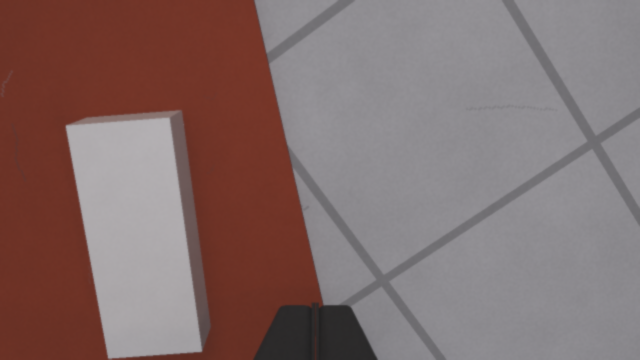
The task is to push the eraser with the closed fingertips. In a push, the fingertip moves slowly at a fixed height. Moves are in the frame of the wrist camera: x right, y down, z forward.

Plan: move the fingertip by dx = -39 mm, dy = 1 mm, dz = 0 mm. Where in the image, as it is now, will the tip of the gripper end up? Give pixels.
(150, 322)

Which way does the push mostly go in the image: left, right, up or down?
left

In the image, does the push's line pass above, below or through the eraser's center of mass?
Below it

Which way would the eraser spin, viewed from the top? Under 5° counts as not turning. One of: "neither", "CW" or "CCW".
CW
